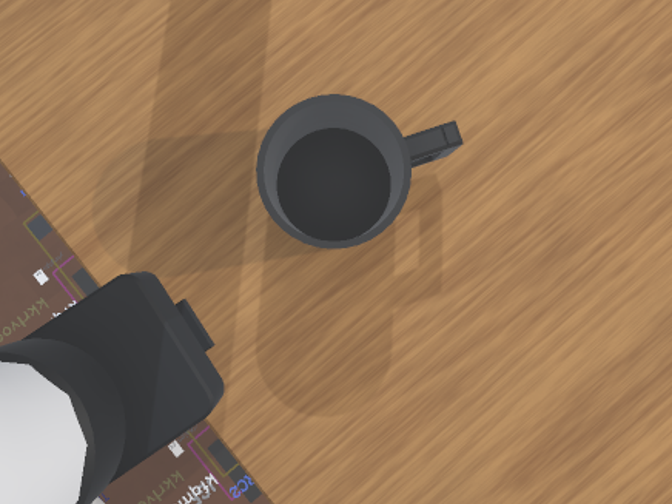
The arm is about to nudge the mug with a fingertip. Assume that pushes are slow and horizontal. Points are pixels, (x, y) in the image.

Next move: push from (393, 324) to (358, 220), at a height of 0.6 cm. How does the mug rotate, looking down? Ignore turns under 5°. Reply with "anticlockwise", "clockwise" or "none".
none
